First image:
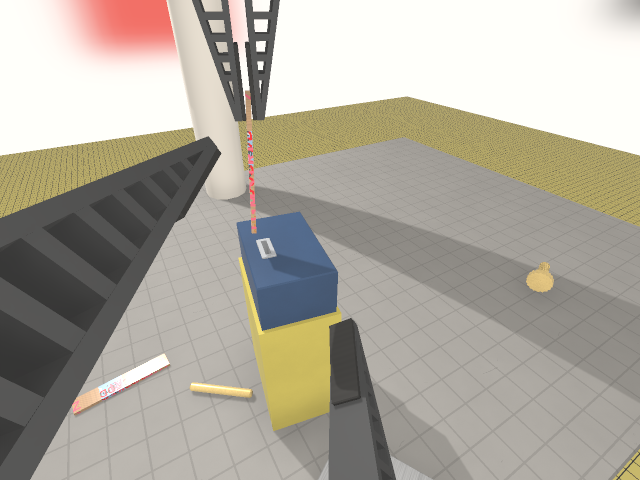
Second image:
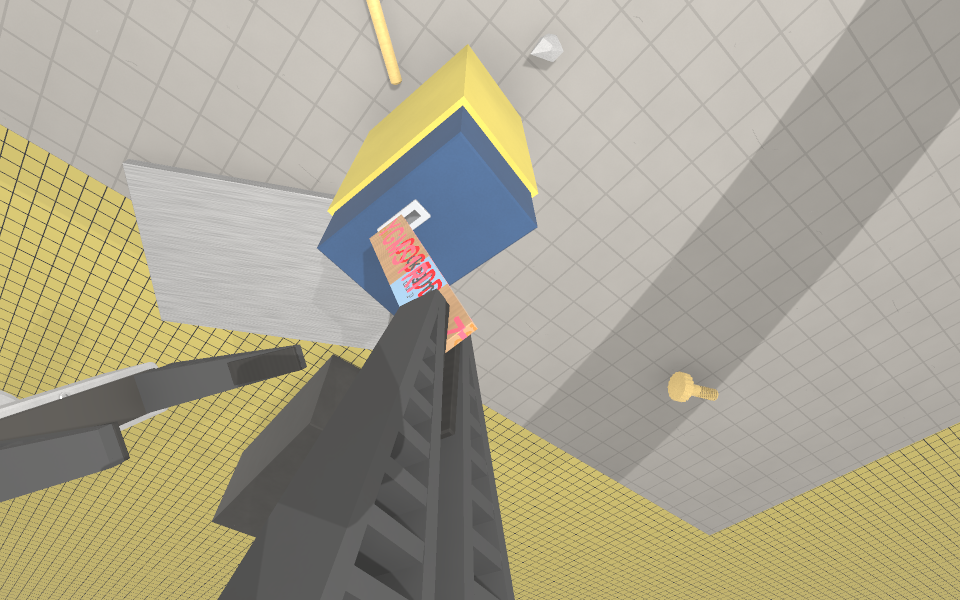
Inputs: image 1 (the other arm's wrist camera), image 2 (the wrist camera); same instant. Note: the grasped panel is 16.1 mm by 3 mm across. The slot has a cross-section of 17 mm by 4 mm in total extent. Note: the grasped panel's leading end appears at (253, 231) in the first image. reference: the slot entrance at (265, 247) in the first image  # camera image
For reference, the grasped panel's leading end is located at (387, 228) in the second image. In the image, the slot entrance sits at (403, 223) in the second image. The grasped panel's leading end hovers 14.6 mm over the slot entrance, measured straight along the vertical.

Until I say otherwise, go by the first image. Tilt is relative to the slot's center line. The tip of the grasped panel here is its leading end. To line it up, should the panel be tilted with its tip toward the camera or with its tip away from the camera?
Tilt it 20° with its tip away from the camera.
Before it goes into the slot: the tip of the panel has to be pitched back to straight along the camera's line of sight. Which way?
Away from the lens
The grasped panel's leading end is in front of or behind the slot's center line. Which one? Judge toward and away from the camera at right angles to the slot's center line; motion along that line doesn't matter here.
in front
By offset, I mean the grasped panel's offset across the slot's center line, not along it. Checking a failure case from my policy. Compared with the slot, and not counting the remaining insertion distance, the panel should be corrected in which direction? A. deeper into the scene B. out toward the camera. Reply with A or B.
A
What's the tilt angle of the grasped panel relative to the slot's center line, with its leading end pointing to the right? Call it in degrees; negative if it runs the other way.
-4
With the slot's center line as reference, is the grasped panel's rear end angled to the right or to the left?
right
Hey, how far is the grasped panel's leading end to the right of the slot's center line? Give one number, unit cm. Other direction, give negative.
-0.68
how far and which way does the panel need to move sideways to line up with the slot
6.8 mm right
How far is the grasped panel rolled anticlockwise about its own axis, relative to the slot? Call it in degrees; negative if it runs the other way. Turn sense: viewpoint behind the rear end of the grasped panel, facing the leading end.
-8
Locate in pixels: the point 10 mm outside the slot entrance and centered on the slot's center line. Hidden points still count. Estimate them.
(264, 235)
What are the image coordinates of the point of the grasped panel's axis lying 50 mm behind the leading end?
(250, 153)
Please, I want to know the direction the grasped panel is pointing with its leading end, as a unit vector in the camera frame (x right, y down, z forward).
[0.00, 0.97, 0.24]
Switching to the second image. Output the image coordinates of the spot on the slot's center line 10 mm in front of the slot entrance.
(400, 235)
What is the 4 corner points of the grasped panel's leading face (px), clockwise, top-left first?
(369, 238), (401, 214), (405, 219), (373, 243)
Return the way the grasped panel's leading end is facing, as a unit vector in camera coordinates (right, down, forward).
[-0.34, -0.48, 0.81]
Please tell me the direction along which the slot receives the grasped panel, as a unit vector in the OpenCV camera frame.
[0.00, -0.61, 0.80]
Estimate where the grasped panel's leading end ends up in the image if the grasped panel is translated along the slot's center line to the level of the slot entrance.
(392, 212)
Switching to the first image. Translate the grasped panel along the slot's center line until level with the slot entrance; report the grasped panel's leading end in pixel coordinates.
(256, 248)
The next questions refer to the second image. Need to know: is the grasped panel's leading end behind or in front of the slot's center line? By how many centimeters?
in front, 0.38 cm
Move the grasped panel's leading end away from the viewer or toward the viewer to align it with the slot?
away
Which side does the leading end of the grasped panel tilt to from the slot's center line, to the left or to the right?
left
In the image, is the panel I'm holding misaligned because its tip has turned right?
No
